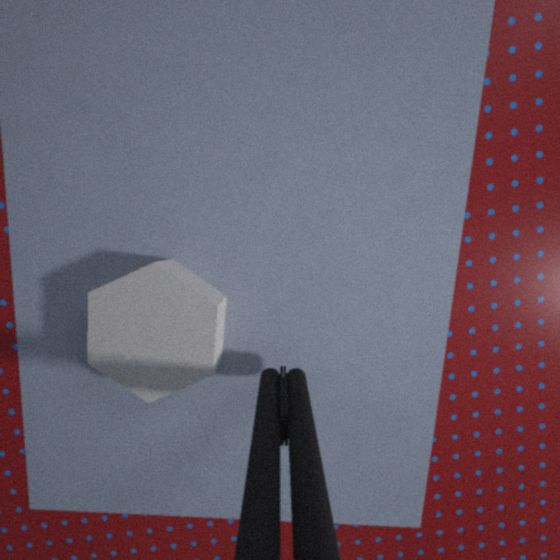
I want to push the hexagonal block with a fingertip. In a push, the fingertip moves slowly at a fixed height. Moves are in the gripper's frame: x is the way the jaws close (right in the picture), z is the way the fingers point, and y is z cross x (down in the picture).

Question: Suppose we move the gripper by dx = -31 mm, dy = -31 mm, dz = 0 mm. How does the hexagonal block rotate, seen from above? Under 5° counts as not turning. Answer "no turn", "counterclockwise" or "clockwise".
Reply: counterclockwise

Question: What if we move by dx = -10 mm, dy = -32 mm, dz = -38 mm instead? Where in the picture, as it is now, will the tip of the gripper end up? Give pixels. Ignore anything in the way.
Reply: (250, 338)
